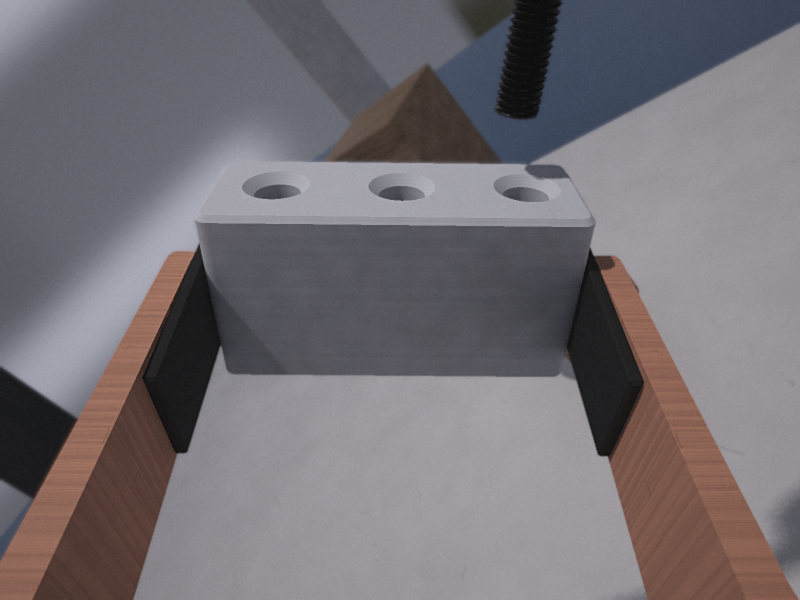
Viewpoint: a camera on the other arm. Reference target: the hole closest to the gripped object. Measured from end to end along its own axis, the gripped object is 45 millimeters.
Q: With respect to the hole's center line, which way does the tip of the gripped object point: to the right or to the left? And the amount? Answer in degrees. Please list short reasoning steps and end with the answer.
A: Tip at [515, 113]
10 mm back along its center line: [527, 53]
If it were straight, that would be at [523, 52]
The difference has a component of 4.2 px to the right
At about 6.1 px/mm, that's 4.2 / 6.1 = 0.7 mm
Its tail end leans asin(0.7 / 10) = 4° that way, so its tip points to the left
Answer: Left, 4°
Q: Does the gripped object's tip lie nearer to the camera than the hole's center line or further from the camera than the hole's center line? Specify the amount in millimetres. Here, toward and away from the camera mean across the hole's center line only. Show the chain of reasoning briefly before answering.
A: Tip at [515, 113], hole at [526, 187]
Gap along the axis ≈ 11.0 mm
Pushed straight in, it lands at [508, 171]
Its miss has a component of 13.9 px further from the camera
Scale that way ≈ 2.19 px/mm
Offset = 13.9 / 2.19 = 6.3 mm
Answer: Further, 6.3 mm
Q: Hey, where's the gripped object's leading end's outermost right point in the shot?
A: [537, 116]
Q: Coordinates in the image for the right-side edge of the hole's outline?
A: [550, 189]
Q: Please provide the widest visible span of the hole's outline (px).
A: 47 px
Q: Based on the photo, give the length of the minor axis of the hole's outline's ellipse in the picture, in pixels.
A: 19 px
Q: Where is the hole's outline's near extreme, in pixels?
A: [525, 197]
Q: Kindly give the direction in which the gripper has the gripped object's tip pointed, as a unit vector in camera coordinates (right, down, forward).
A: [-0.08, 0.81, 0.58]
